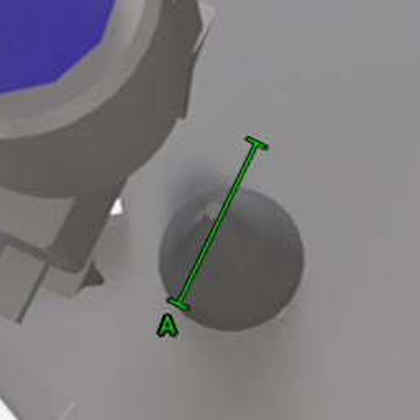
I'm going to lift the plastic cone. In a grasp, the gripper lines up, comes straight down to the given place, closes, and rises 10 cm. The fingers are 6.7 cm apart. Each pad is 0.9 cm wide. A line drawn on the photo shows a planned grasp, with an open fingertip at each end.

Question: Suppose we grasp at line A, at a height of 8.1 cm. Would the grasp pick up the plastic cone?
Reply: Yes.
